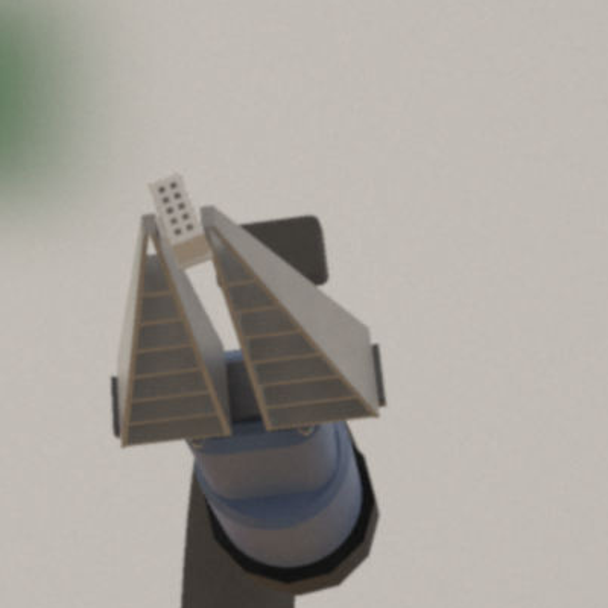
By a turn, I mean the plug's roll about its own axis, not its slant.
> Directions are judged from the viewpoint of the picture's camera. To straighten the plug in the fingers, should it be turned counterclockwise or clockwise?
clockwise

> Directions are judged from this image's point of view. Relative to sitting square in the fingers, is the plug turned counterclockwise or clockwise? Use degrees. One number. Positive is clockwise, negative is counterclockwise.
-15

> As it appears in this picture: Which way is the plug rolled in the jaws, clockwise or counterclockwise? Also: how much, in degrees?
15° counterclockwise

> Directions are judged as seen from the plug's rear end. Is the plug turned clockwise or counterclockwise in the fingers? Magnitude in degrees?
15° clockwise
